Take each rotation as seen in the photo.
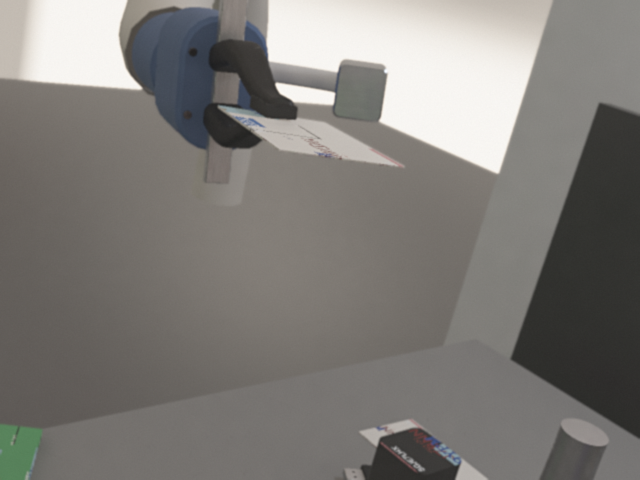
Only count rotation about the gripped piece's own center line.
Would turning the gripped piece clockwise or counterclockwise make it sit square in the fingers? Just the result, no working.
Counterclockwise
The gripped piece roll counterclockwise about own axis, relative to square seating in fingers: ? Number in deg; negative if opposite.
-5
